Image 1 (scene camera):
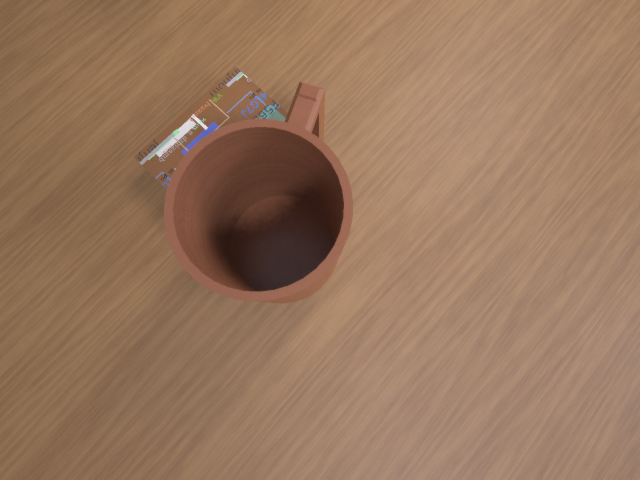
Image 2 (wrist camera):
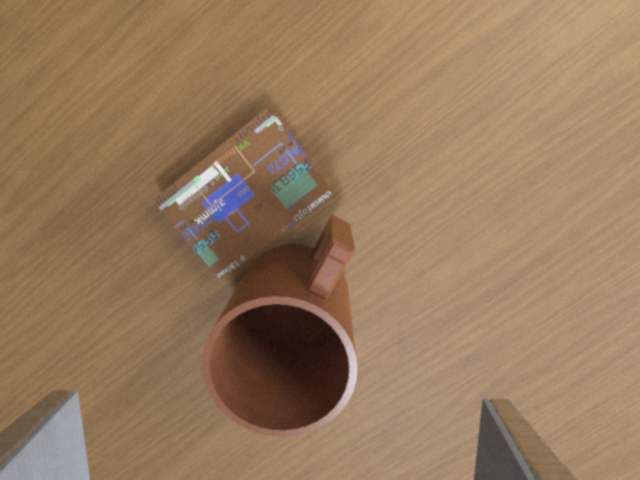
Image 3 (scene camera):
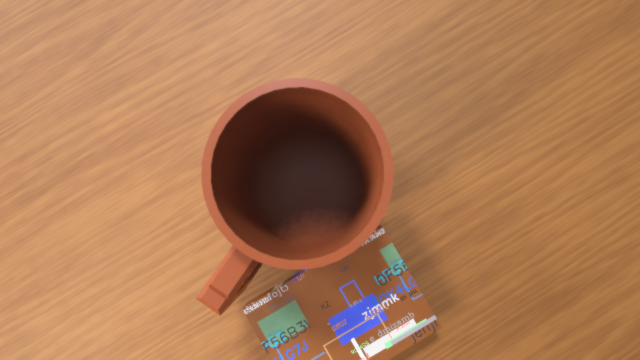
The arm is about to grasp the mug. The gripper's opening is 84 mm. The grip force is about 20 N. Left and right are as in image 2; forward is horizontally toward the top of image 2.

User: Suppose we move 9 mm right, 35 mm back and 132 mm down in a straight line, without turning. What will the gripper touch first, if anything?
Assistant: The mug
